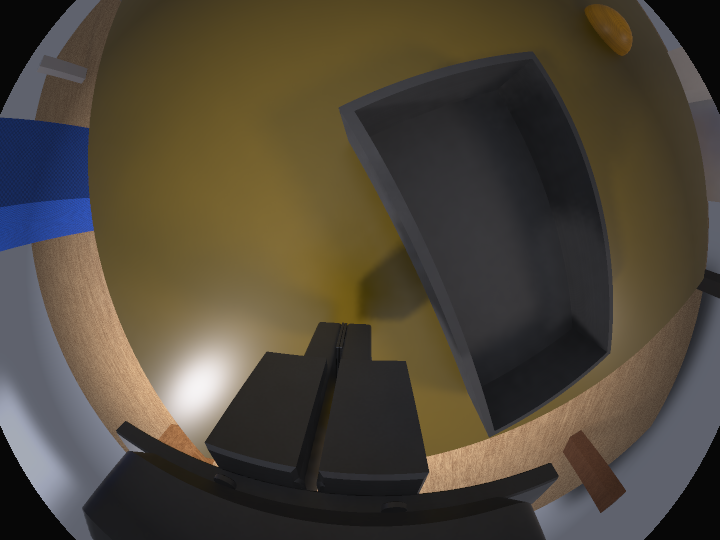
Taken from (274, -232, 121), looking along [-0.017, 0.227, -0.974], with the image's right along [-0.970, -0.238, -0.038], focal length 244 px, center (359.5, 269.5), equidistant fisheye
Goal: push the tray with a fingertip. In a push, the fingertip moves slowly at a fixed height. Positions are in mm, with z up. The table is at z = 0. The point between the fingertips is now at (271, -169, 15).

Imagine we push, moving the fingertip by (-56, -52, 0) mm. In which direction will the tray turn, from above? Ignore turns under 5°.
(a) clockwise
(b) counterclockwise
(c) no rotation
c

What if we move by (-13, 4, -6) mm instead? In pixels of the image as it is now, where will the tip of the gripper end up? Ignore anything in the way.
(368, 348)

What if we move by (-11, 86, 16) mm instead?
(332, 462)

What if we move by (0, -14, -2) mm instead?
(351, 315)
